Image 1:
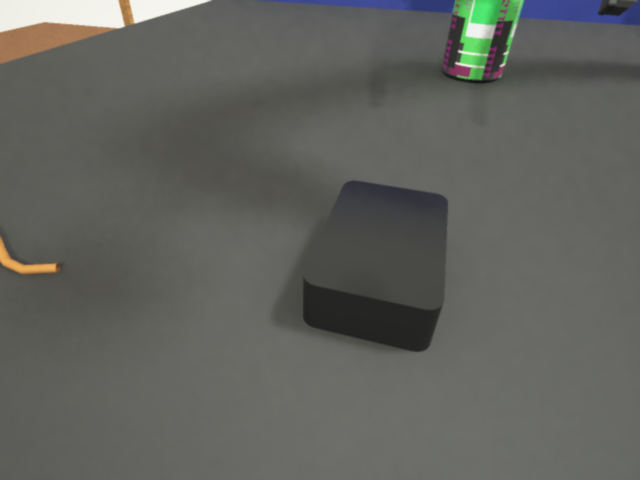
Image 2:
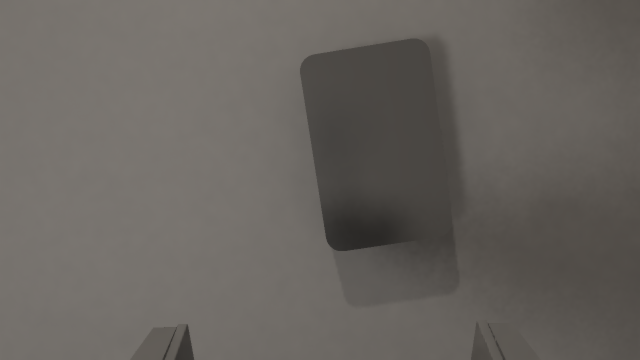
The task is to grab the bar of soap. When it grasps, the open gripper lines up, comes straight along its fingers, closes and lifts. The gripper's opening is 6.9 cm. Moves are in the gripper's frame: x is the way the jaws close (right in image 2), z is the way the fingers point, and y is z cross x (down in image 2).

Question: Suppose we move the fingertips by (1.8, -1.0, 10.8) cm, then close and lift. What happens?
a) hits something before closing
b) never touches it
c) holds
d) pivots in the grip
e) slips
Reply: c
